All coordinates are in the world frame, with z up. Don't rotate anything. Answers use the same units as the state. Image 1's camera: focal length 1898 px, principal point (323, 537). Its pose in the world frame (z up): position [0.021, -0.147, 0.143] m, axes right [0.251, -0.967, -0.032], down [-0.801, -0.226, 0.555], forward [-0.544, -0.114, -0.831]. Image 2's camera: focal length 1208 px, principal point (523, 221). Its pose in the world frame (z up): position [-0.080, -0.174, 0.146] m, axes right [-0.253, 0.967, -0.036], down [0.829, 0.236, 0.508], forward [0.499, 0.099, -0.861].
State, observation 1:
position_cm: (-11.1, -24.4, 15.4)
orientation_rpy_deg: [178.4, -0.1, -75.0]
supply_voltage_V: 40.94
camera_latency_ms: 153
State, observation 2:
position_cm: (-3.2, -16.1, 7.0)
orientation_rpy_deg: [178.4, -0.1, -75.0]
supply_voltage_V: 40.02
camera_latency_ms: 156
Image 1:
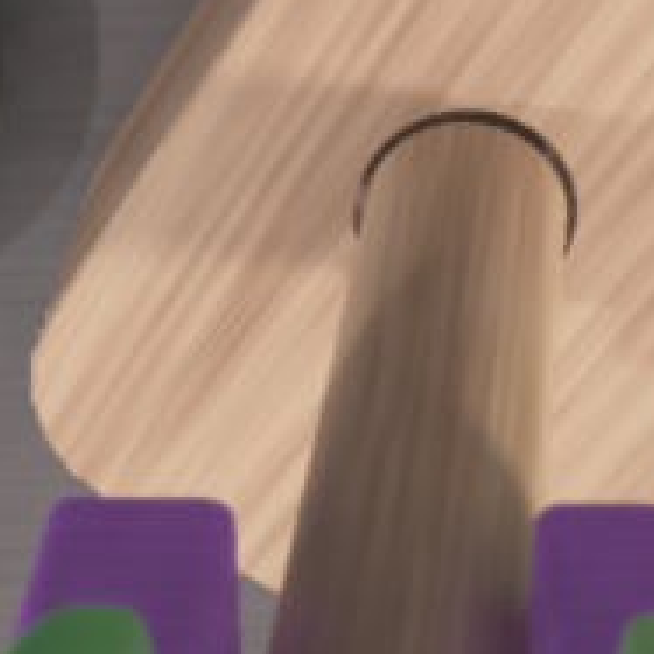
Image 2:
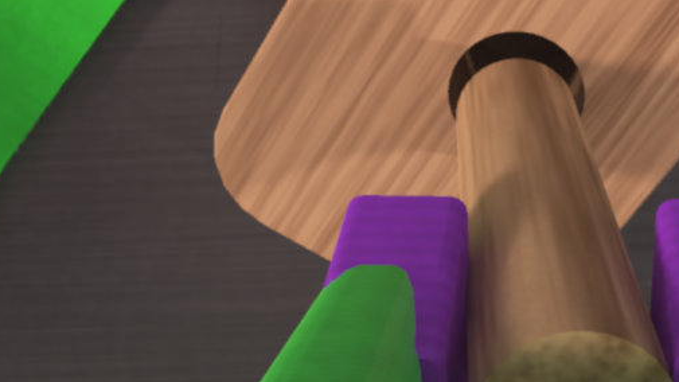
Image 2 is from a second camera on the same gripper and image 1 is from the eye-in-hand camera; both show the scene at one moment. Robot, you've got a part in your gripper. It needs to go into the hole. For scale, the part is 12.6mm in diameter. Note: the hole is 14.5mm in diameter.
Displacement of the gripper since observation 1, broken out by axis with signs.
(7.9, 8.3, -8.4)
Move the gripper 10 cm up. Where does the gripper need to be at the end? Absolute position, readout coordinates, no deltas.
(-3.2, -16.1, 17.0)
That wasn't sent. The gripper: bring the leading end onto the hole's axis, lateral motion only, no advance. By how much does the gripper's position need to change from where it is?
(-0.1, 0.0, 0.0)
